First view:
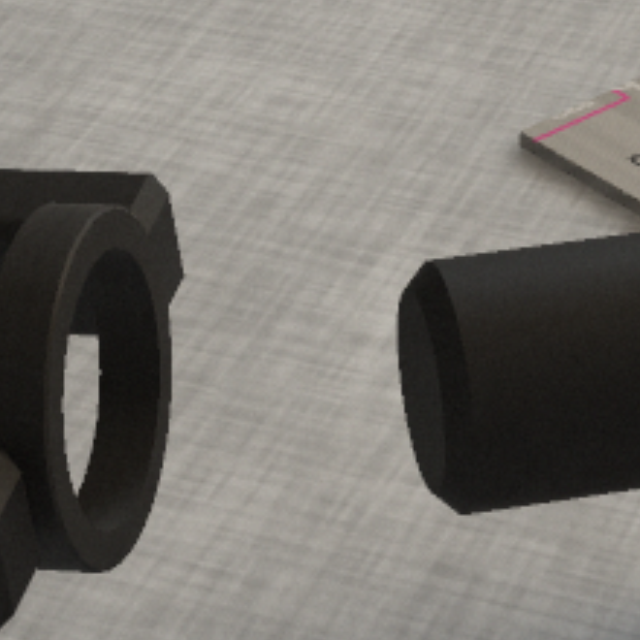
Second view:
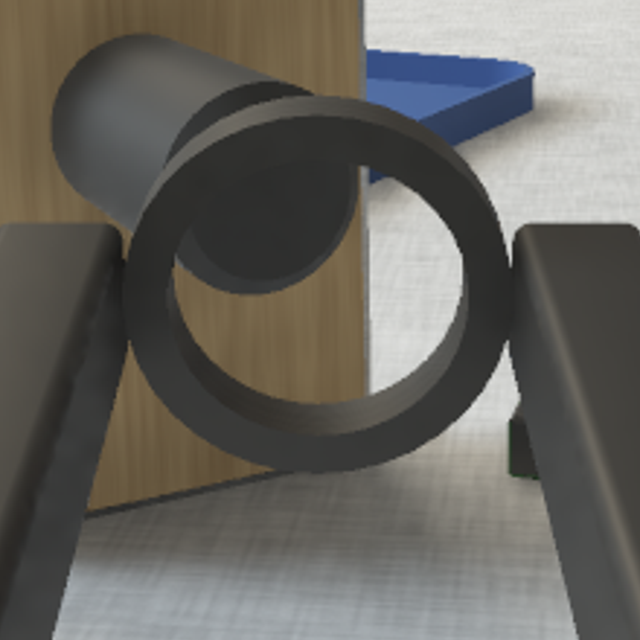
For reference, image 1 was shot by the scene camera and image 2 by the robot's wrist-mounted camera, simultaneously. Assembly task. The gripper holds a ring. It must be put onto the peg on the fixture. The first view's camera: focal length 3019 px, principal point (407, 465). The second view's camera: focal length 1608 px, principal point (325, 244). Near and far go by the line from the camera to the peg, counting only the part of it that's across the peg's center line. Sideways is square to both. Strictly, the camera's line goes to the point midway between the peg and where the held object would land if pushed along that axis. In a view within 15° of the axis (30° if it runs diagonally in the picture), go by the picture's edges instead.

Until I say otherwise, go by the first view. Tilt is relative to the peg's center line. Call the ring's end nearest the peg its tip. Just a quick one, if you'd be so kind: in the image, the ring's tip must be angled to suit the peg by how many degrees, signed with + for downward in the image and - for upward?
-10°

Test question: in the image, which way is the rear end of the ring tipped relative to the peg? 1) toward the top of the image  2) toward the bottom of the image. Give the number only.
1

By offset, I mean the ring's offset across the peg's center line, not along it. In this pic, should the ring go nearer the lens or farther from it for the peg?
Nearer

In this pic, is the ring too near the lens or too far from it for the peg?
Too far

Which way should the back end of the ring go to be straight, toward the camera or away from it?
Toward the camera, by 25°.

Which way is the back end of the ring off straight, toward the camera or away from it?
Away from the camera, by 25°.

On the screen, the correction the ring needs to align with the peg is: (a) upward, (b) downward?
(b) downward

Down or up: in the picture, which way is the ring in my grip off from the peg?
up
